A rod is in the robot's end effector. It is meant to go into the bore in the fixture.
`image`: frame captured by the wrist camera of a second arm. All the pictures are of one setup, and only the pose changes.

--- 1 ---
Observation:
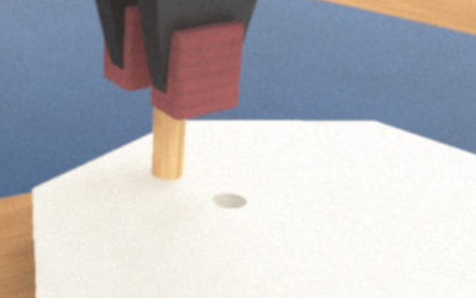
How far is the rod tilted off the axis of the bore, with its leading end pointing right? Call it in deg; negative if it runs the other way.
-0.6
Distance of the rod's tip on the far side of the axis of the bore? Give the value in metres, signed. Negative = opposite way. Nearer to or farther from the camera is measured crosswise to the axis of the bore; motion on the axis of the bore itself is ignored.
0.0100
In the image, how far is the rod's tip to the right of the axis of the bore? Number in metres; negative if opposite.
-0.0128
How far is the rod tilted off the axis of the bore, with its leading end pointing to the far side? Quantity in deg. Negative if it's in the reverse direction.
-1.3
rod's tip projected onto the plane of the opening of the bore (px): (167, 174)

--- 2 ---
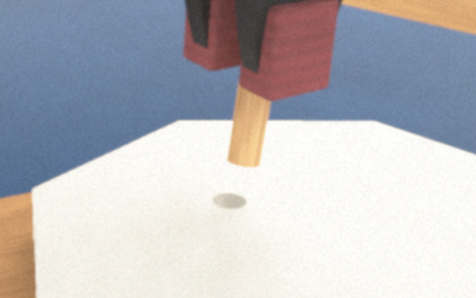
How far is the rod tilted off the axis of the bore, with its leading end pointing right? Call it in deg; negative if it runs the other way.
-4.3
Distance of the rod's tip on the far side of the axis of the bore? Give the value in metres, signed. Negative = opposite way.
-0.0005
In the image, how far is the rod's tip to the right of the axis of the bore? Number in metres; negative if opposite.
0.0021
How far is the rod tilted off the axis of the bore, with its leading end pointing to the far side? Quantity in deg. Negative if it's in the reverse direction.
-8.3
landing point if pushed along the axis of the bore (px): (240, 202)

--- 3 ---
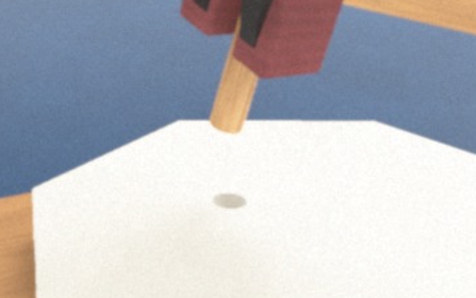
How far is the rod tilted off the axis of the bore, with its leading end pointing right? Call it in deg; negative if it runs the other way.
-11.1
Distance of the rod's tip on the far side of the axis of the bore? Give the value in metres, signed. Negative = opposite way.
0.0035
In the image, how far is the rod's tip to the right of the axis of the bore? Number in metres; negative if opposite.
-0.0018
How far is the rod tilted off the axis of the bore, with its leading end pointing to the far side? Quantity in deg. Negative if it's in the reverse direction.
3.9
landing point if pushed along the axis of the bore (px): (221, 191)

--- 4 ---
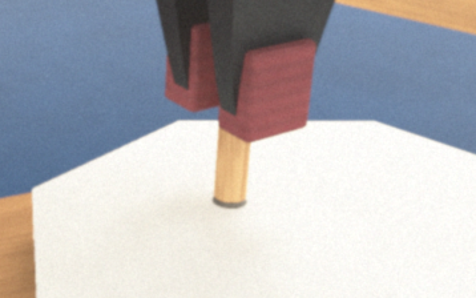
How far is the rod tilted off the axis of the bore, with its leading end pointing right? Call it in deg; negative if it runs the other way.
0.0
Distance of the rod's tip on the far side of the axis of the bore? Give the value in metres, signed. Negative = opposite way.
0.0000
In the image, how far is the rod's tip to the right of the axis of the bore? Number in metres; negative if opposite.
0.0000
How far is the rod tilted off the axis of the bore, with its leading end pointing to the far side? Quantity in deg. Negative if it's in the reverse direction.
0.0
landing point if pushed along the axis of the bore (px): (229, 200)
